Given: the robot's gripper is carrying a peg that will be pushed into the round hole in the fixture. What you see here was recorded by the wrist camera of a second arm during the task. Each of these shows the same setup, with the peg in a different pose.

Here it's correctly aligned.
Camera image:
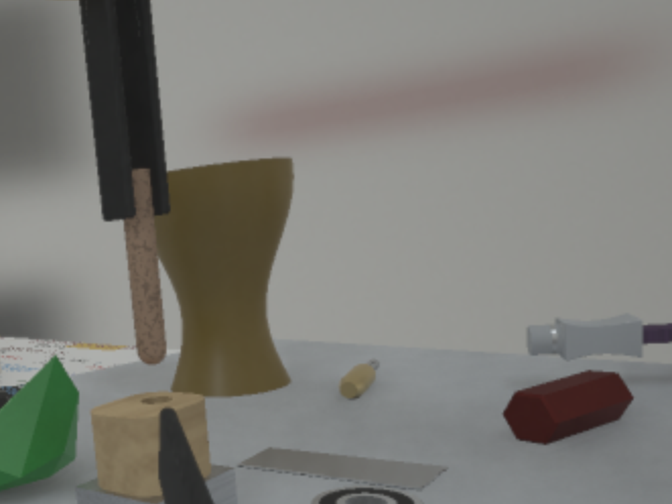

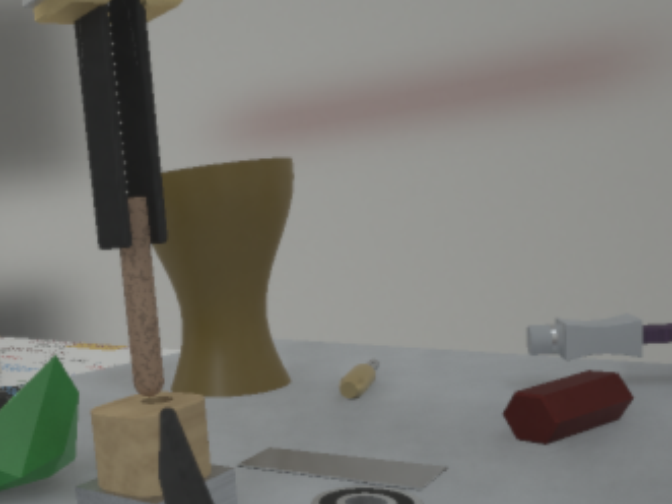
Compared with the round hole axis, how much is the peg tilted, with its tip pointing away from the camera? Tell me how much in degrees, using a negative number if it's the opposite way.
0

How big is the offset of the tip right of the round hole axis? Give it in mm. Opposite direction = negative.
-1.9
